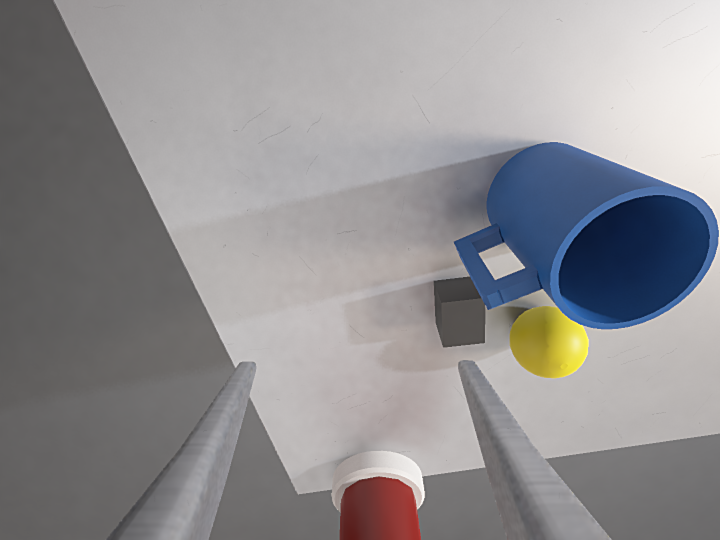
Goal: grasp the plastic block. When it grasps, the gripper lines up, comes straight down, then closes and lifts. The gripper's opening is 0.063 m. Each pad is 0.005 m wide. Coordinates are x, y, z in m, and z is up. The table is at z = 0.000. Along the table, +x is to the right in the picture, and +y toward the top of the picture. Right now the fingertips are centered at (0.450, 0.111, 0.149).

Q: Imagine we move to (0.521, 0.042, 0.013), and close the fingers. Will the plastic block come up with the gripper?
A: Yes

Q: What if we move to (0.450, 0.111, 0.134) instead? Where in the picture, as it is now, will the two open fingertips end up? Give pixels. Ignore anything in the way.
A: (266, 334) and (447, 334)

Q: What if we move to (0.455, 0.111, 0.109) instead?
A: (289, 296) and (445, 296)

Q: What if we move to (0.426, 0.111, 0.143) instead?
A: (187, 352) and (380, 351)

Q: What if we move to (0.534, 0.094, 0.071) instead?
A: (458, 284) and (581, 283)
